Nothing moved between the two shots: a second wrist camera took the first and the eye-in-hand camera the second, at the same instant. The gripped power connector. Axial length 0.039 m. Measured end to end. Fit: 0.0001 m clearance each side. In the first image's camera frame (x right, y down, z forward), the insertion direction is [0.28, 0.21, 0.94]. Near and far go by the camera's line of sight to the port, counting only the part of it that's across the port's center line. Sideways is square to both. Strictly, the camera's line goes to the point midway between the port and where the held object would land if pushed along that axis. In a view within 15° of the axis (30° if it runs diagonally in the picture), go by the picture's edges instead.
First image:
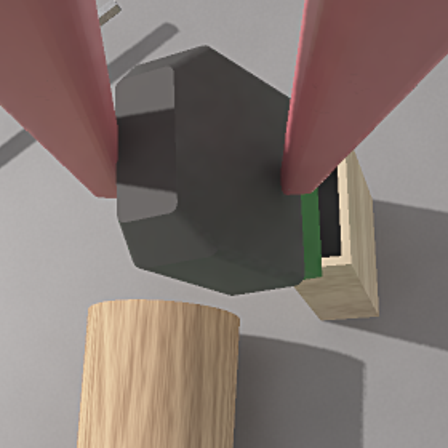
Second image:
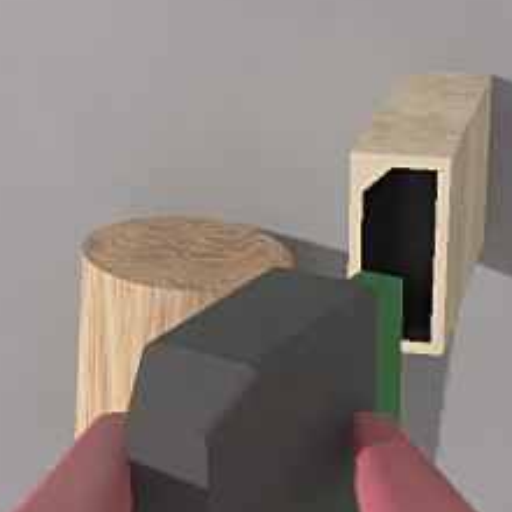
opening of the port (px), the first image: (312, 195)
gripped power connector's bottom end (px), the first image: (294, 212)
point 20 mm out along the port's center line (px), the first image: (290, 155)
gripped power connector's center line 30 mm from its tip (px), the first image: (184, 162)
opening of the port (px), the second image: (397, 255)
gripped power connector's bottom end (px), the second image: (367, 360)
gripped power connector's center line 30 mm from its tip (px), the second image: (220, 472)
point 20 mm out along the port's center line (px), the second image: (366, 316)
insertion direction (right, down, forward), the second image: [0.25, -0.36, 0.90]
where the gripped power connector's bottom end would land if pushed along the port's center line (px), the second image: (389, 312)
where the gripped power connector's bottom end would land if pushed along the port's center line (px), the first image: (309, 238)
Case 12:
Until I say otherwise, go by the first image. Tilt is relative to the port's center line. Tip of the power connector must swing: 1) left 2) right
1
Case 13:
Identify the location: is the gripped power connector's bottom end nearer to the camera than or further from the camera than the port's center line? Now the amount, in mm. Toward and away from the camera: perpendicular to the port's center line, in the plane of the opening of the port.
nearer, 6 mm
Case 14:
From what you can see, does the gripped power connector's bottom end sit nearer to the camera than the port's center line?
yes
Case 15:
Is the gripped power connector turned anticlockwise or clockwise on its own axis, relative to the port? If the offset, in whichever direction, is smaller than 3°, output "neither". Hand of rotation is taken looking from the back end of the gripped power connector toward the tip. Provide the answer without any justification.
neither
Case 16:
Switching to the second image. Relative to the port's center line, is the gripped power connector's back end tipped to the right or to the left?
left
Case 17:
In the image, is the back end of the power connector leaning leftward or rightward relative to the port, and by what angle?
Leftward, 15.7°
